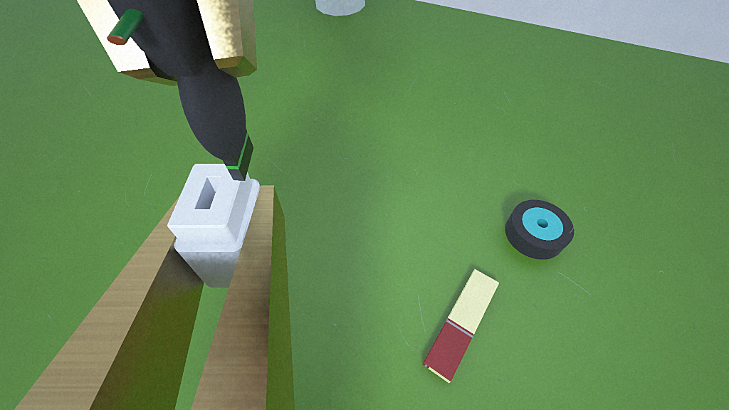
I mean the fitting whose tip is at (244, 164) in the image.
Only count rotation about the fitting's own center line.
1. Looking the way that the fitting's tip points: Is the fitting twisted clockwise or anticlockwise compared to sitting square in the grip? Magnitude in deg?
15° clockwise

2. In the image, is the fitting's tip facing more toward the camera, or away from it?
away
